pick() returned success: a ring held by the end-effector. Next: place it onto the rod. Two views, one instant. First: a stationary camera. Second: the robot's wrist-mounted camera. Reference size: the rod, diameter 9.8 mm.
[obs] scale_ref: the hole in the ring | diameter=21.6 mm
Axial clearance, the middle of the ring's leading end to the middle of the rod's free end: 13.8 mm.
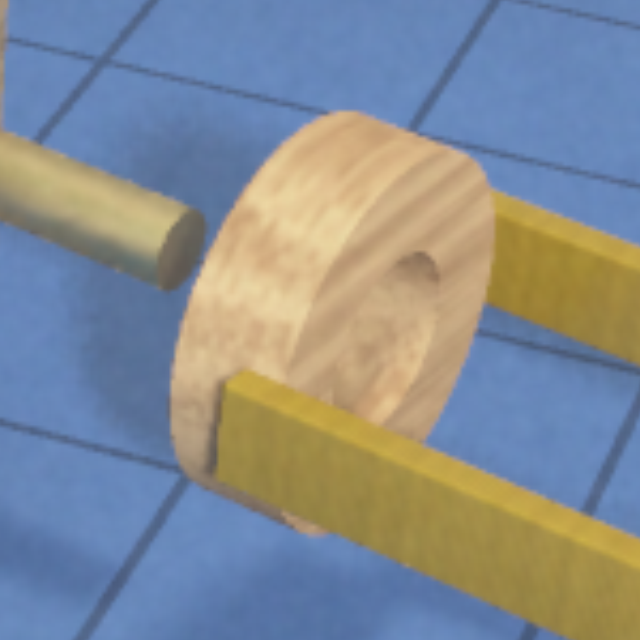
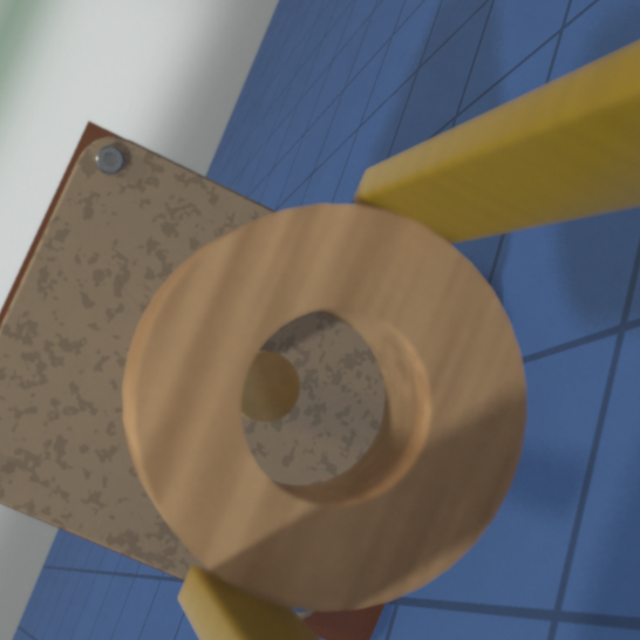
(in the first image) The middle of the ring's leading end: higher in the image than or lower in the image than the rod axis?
lower
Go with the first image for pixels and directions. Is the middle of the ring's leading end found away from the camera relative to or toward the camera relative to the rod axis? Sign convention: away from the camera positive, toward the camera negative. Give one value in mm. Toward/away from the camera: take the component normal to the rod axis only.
0.6
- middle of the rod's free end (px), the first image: [181, 250]
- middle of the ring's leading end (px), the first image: [283, 302]
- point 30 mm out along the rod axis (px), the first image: [410, 346]
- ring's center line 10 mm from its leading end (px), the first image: [360, 334]
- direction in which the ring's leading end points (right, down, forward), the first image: [-0.80, -0.38, 0.46]
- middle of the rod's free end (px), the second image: [265, 386]
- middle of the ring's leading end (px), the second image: [301, 397]
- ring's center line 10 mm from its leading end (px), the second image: [327, 404]
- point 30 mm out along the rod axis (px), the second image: [337, 405]
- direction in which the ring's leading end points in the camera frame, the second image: [-0.15, 0.00, 0.99]
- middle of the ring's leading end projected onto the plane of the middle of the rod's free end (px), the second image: [272, 390]
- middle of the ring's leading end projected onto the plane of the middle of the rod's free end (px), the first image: [180, 258]
